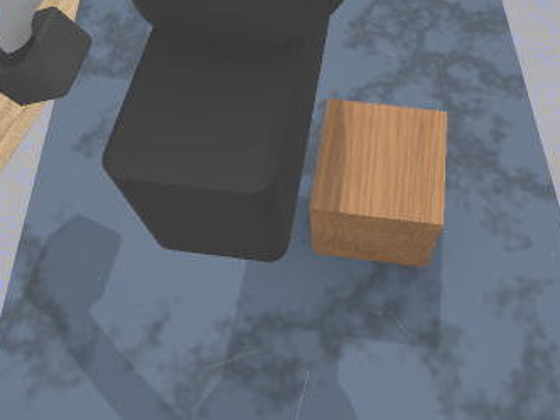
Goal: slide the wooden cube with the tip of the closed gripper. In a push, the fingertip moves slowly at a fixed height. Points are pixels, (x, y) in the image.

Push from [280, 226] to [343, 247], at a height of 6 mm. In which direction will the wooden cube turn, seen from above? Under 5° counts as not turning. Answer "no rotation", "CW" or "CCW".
CCW

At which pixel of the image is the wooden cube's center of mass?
[377, 185]
